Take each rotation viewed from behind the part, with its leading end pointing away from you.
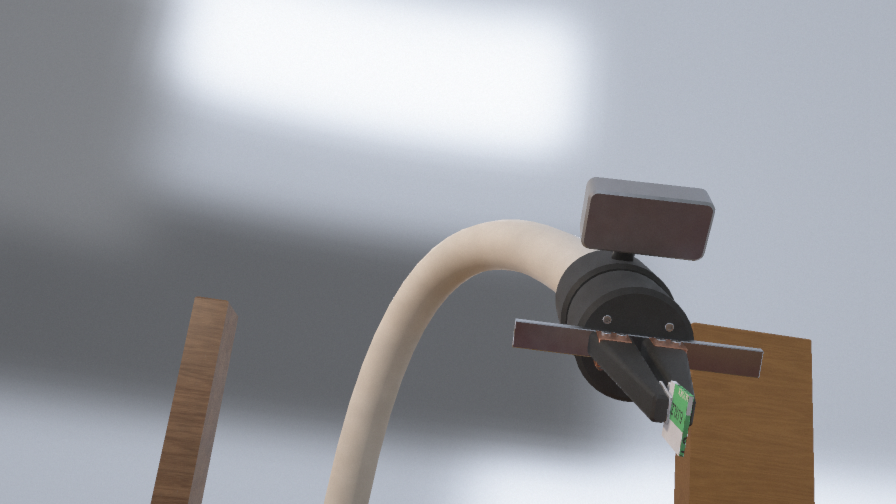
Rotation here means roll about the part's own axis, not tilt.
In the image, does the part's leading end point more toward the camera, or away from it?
Toward

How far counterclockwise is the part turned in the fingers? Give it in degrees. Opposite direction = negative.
3
